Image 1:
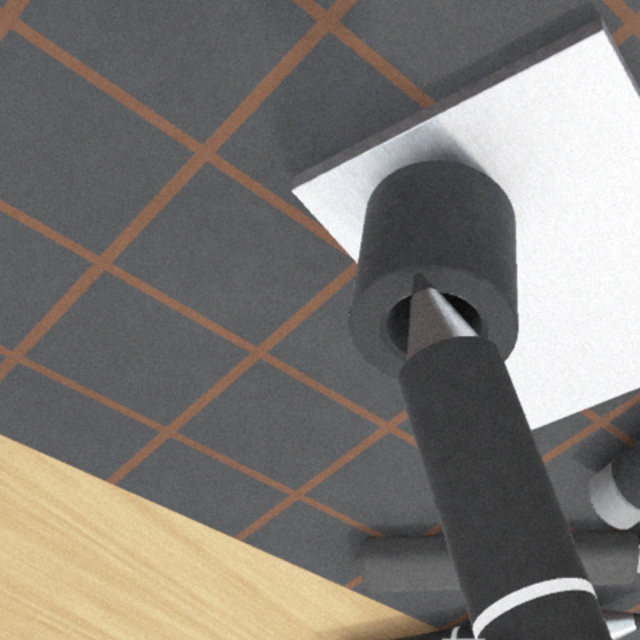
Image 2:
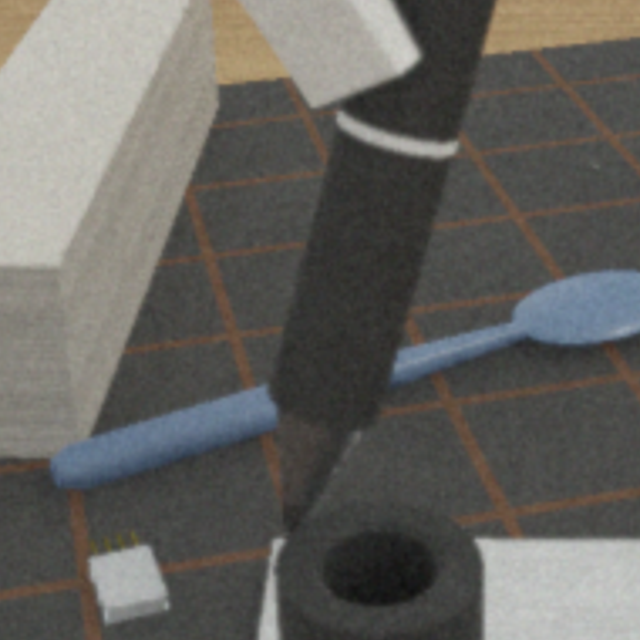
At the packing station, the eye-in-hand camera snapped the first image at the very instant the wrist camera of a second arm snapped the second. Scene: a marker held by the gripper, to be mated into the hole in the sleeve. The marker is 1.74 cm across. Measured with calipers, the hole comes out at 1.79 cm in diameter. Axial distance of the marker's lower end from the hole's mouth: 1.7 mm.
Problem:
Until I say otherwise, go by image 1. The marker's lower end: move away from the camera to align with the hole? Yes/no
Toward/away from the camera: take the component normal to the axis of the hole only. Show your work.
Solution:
Image 1: leading end at (418, 276), hole at (434, 331)
Image 2: leading end at (289, 529), hole at (378, 562)
Let g be the gap along the axis, d the offset away from image 1's camera, and s the offset to the right in image 1
s ≈ -3.6 mm
In image 1 it looks -9.3 mm out along the axis: 0.69 g + 0.72 d + 0.01 s = -9.3
In image 2 it looks 5.3 mm out along the axis: 0.79 g - 0.39 d + 0.47 s = 5.3
Solving: g = 1.7 mm, d = -14.5 mm
=> Yes

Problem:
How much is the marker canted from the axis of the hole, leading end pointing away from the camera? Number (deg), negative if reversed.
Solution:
-7

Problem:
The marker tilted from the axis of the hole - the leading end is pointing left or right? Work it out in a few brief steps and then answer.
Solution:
Leading end at (418, 276)
50 mm back along its center line: (503, 524)
If it were straight, that would be at (398, 512)
The difference has a component of 108.1 px right
At about 7.1 px/mm, that's 108.1 / 7.1 = 15.2 mm
Its tail end leans asin(15.2 / 50) = 18° that way, so its leading end points left
=> Left

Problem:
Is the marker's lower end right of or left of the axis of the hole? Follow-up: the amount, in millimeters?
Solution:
3.6 mm left
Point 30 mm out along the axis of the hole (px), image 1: (426, 457)
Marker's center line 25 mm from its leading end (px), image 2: (329, 380)
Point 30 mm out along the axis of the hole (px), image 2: (373, 390)
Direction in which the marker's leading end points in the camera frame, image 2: [-0.25, 0.93, 0.26]
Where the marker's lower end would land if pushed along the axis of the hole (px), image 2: (290, 538)
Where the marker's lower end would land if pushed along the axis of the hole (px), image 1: (418, 270)
